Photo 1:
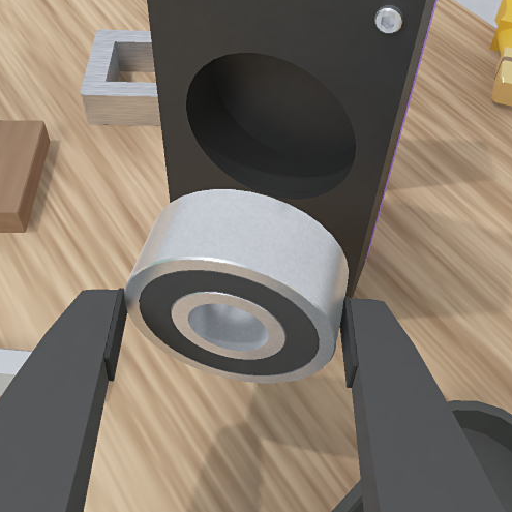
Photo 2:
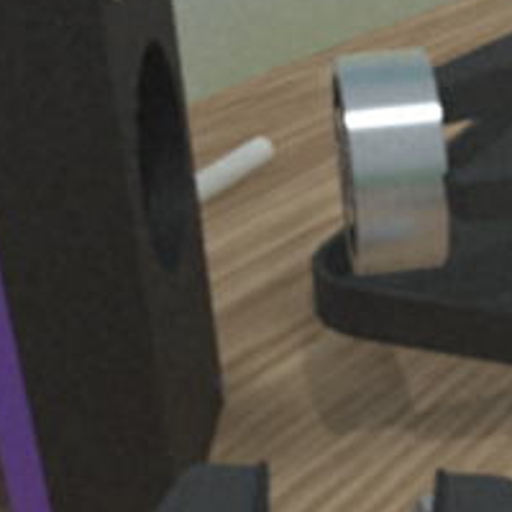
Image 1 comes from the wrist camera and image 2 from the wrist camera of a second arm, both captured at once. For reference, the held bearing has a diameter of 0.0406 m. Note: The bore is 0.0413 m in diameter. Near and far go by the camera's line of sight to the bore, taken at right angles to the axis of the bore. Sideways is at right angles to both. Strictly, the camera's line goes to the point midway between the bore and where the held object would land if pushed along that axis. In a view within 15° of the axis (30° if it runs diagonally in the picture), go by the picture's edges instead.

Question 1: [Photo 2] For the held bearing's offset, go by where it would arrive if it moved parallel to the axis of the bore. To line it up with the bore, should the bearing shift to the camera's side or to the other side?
the camera's side

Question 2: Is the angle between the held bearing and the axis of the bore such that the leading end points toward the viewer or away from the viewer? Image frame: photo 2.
Toward

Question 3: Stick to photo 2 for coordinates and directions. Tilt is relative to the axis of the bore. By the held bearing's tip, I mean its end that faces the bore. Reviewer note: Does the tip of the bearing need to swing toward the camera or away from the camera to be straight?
The tip needs to swing 8° away from the camera.
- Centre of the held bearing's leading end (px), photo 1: (248, 261)
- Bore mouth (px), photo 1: (268, 132)
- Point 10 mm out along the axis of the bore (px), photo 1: (251, 160)
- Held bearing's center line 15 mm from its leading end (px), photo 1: (229, 323)
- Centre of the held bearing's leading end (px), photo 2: (344, 167)
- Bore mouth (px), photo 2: (164, 158)
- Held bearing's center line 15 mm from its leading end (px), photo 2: (424, 159)
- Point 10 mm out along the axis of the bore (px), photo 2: (220, 156)
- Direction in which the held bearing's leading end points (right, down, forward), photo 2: [-0.98, 0.12, -0.13]
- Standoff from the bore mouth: 31 mm
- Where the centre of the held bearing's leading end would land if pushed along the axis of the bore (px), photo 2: (175, 174)
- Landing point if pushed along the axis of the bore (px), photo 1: (299, 161)

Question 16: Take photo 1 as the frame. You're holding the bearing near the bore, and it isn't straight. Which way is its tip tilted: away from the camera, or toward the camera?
away

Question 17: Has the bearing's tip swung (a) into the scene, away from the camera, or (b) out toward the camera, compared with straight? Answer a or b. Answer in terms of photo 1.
a
